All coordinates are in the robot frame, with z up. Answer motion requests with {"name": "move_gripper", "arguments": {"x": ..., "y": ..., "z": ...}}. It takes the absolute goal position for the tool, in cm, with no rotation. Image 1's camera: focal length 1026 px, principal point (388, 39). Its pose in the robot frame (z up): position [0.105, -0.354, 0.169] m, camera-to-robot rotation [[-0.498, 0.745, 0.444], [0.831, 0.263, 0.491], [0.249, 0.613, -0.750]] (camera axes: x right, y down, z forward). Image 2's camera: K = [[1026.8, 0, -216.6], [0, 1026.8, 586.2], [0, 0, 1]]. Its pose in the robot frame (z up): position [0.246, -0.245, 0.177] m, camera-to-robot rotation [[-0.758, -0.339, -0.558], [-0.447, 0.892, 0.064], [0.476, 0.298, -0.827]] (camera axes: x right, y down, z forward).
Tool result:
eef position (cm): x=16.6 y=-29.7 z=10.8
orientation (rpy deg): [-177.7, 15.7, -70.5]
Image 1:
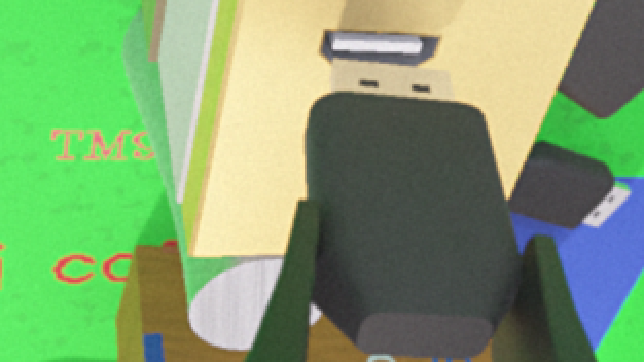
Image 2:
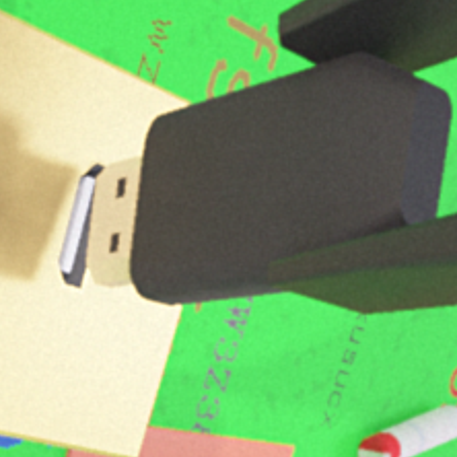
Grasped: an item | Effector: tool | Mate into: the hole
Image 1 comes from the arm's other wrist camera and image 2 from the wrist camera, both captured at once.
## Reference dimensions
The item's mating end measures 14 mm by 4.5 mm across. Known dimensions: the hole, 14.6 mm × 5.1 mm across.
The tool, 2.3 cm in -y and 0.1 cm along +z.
{"name": "move_gripper", "arguments": {"x": 16.6, "y": -32.0, "z": 10.9}}
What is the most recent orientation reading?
[-177.7, 15.7, -70.5]
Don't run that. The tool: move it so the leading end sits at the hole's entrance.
{"name": "move_gripper", "arguments": {"x": 16.5, "y": -29.7, "z": 10.4}}
